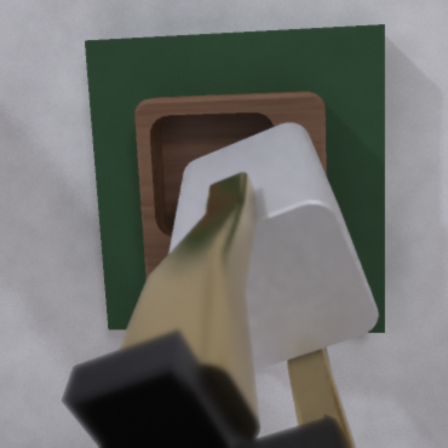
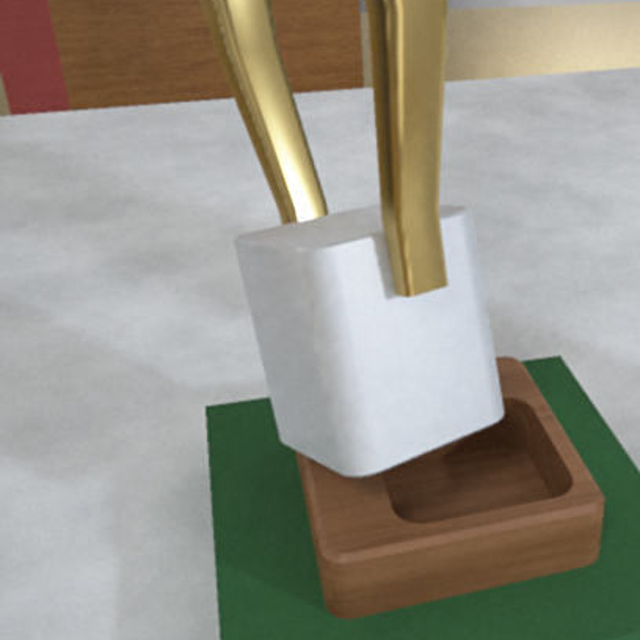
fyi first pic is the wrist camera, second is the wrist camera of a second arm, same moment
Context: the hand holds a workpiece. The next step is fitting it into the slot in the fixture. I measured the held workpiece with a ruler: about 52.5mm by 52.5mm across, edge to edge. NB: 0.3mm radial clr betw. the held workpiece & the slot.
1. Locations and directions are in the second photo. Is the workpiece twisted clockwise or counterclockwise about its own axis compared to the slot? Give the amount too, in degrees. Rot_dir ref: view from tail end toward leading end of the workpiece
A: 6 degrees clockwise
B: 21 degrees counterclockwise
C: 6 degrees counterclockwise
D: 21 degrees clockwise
B
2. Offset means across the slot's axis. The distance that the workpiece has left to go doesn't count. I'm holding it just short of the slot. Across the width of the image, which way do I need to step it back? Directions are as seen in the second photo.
To the right.
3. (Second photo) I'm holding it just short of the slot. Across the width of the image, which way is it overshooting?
To the left.
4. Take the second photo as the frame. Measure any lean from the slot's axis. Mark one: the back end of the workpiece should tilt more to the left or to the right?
right
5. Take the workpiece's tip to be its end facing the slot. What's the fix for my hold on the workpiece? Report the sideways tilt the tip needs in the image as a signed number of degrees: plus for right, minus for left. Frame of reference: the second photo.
-9°
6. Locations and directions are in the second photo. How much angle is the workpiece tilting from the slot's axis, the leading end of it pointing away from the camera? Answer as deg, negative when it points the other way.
-15
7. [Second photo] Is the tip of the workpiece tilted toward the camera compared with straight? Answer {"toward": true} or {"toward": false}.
{"toward": true}
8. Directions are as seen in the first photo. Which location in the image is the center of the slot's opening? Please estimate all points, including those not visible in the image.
x=213, y=176
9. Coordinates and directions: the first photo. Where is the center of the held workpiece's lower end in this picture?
x=263, y=196
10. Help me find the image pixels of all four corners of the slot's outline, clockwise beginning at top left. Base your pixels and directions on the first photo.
x=148, y=116, x=274, y=111, x=278, y=236, x=156, y=237
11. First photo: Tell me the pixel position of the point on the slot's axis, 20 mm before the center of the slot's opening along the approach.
x=206, y=186
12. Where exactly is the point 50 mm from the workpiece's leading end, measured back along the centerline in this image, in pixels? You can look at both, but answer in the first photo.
x=272, y=271
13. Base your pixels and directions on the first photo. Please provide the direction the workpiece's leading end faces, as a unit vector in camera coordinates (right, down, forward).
[0.00, -0.41, 0.91]
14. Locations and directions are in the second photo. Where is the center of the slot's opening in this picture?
x=468, y=454
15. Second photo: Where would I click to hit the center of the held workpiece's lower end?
x=392, y=428
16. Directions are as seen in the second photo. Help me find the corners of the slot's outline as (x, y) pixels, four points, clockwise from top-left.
x=364, y=419, x=524, y=394, x=582, y=492, x=398, y=528
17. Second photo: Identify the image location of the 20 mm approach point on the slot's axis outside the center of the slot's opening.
x=468, y=399
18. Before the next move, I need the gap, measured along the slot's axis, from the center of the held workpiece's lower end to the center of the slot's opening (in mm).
9 mm
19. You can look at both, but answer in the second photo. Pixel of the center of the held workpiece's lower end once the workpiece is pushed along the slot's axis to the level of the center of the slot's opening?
x=393, y=453
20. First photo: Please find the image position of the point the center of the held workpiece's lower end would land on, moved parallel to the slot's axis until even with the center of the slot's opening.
x=264, y=191
